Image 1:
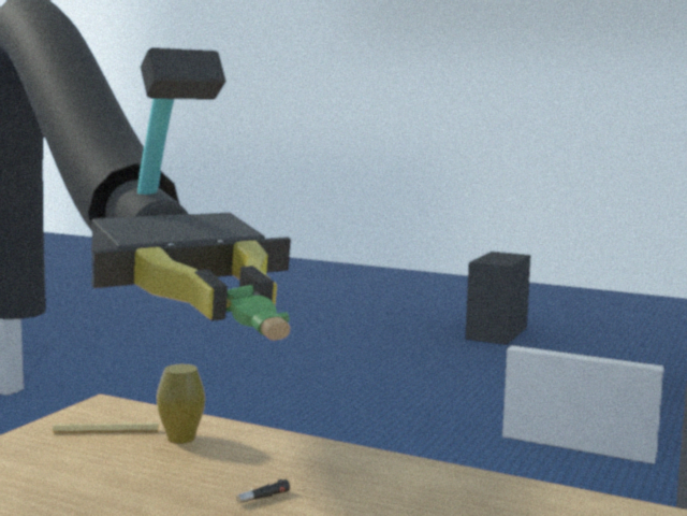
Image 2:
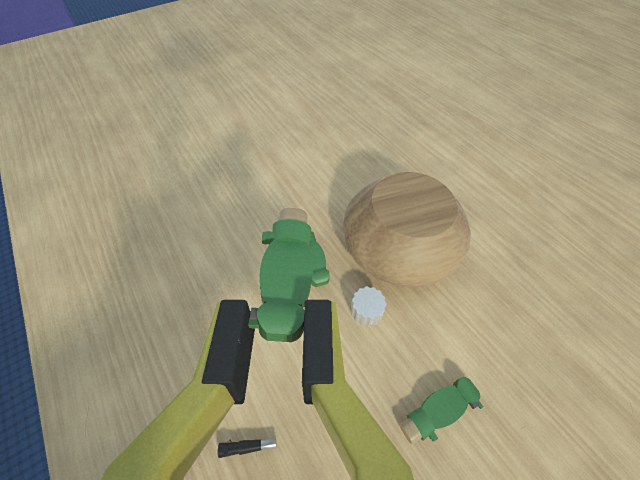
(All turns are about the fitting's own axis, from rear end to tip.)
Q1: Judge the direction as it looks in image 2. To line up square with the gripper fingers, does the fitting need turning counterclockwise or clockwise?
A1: Counterclockwise
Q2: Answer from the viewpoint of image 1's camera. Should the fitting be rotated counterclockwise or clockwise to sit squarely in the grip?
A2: Clockwise
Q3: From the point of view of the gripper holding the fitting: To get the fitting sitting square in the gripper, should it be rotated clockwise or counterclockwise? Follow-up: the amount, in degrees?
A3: 5° counterclockwise
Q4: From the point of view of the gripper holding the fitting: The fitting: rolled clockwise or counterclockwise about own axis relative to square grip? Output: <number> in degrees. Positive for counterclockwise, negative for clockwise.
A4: -5
